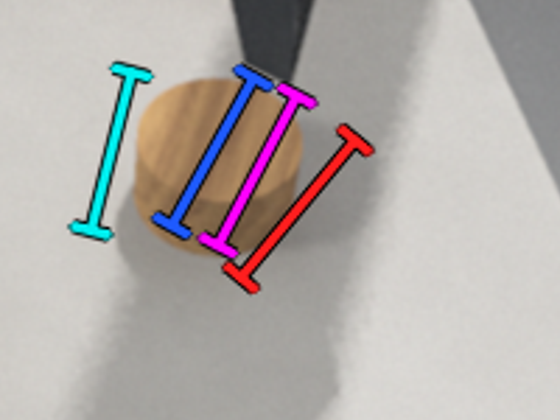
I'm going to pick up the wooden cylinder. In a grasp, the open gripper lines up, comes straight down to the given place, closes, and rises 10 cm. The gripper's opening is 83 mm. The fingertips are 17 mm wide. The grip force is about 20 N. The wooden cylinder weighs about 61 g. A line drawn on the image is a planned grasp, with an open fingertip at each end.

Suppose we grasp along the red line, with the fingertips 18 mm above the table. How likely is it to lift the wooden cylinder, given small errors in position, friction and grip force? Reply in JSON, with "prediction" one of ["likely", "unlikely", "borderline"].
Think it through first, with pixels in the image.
Open fingertips: (240, 277) and (355, 140)
Way in: clear.
The fingers overlap it by 14 mm from their tips.
They meet a corner or a slope.
That's too steep for friction to hold.
Answer: {"prediction": "unlikely"}
